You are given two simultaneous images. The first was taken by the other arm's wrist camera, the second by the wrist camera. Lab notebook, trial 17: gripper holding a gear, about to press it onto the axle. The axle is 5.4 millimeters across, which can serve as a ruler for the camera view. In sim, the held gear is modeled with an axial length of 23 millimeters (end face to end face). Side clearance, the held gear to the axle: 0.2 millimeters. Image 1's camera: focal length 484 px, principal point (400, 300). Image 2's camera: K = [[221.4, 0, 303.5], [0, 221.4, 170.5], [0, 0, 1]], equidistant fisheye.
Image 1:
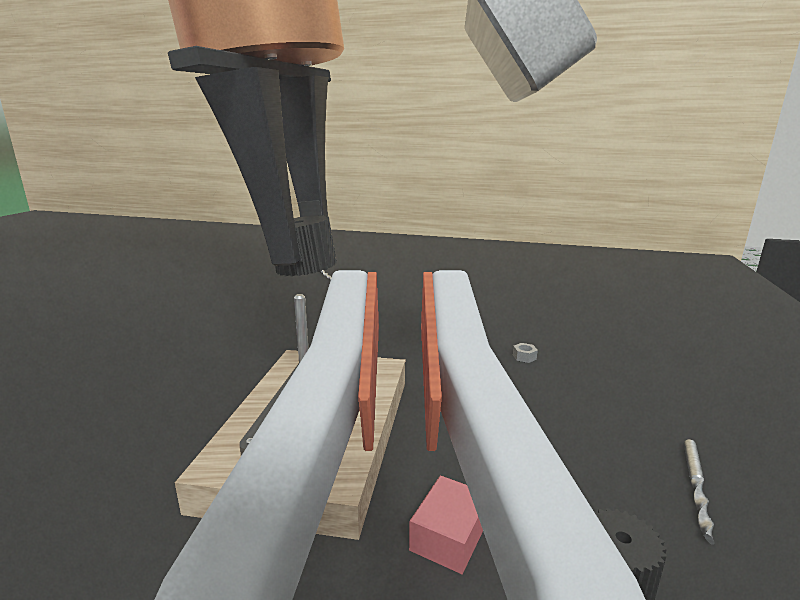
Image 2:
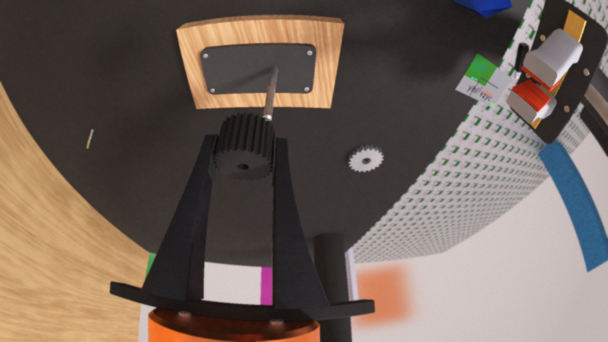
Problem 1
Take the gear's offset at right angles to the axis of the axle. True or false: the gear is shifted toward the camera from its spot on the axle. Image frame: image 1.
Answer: False

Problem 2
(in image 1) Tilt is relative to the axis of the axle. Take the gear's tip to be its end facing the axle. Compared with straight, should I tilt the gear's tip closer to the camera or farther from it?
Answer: Farther from the camera.

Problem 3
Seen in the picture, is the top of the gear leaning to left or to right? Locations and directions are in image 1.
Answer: left

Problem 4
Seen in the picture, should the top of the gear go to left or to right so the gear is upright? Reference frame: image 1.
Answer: right

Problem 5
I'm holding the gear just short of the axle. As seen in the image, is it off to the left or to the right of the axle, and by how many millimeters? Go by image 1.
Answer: To the right, 4.5 mm

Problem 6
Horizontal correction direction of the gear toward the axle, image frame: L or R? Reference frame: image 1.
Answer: L
